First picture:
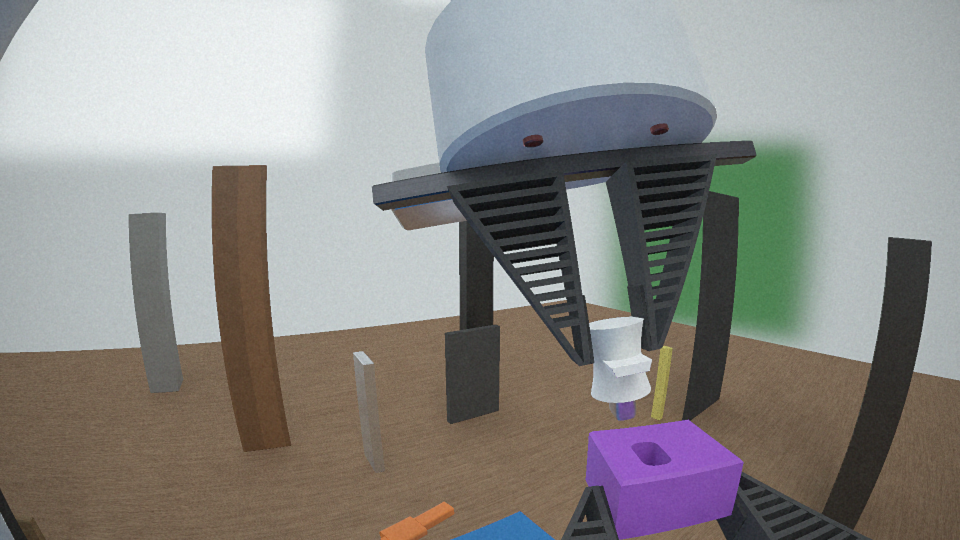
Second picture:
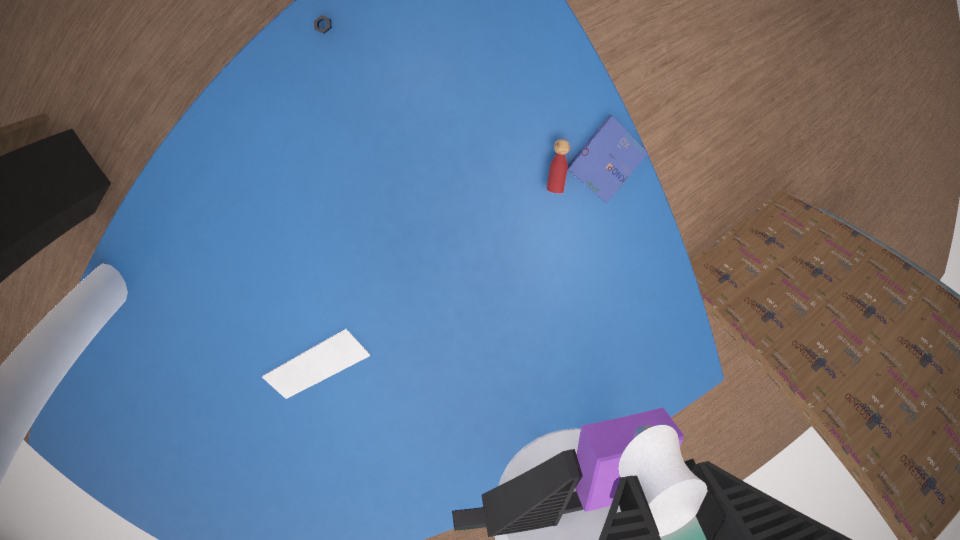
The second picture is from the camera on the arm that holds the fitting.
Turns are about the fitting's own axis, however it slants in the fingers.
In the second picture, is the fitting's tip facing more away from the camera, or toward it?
away
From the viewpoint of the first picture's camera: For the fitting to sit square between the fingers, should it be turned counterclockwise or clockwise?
counterclockwise
